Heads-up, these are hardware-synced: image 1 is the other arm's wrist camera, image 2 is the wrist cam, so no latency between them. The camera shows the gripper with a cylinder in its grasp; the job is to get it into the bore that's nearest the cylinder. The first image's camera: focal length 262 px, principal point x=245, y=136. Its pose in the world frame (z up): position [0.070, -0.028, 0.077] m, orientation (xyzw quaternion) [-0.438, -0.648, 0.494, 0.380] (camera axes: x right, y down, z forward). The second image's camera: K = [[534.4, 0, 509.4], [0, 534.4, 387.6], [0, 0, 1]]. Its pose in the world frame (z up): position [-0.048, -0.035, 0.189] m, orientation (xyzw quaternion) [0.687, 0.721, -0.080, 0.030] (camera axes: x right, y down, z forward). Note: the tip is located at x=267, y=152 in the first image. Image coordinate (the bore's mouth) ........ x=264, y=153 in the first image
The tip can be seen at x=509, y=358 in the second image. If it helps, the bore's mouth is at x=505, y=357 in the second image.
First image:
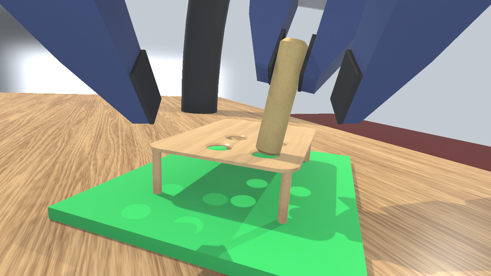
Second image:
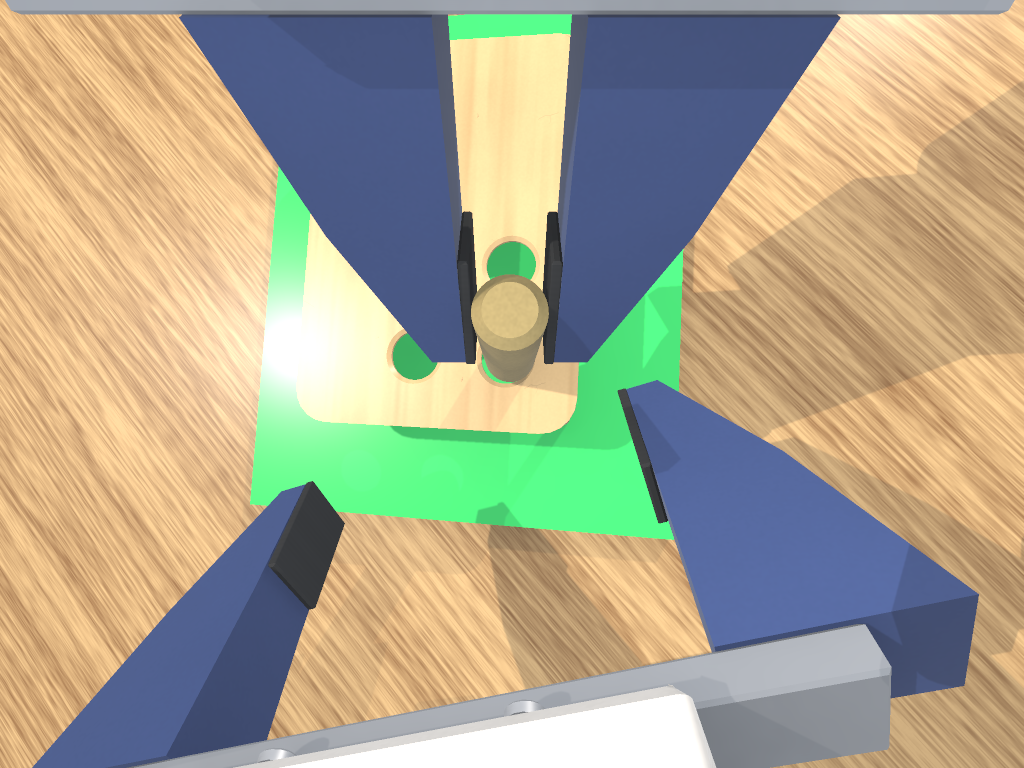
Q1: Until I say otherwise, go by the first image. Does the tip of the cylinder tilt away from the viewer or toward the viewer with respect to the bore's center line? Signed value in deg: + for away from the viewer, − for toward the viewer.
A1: 1
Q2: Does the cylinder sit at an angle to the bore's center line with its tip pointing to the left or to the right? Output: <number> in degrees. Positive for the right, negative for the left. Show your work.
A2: Tip at x=267, y=152
50 mm back along its center line: x=290, y=60
If it were straight, that would be at x=274, y=58
The difference has a component of 15.2 px to the right
At about 1.97 px/mm, that's 15.2 / 1.97 = 7.7 mm
Its tail end leans asin(7.7 / 50) = 9° that way, so its tip points to the left
Answer: -9
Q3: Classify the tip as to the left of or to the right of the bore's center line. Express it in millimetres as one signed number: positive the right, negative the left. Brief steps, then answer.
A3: Tip at x=267, y=152, bore at x=264, y=153
Gap along the axis ≈ 0.9 mm
Pushed straight in, it lands at x=267, y=153
Its miss has a component of 2.5 px to the right
Scale that way ≈ 1.8 px/mm
Offset = 2.5 / 1.8 = 1.4 mm
Answer: 1.4
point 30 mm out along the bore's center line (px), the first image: x=269, y=99
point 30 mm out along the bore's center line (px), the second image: x=484, y=341
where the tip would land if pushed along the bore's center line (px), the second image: x=510, y=358
